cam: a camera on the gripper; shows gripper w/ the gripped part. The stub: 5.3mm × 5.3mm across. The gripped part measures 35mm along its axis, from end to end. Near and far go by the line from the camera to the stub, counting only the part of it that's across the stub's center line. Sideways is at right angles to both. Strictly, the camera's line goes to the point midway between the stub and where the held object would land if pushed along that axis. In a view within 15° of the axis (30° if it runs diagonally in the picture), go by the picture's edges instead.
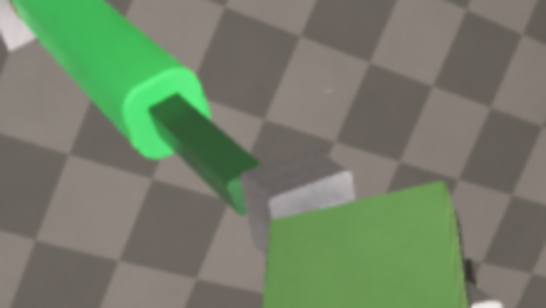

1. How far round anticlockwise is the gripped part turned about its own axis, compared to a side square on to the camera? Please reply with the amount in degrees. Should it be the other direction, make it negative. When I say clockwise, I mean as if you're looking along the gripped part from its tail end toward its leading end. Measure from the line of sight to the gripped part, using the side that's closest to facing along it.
-34

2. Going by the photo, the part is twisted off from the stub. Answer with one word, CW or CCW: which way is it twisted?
CW

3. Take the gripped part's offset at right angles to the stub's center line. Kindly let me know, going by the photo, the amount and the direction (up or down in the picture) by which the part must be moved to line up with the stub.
Down, 2 mm

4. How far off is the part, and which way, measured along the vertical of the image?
2 mm toward the top

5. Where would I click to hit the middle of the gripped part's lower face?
(285, 197)

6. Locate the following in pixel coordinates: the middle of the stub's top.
(251, 190)

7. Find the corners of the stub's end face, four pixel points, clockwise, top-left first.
(225, 184), (262, 163), (276, 196), (240, 217)

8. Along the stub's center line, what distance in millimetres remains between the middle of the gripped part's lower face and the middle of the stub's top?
8 mm

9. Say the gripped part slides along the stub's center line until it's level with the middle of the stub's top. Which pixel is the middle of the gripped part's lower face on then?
(257, 173)
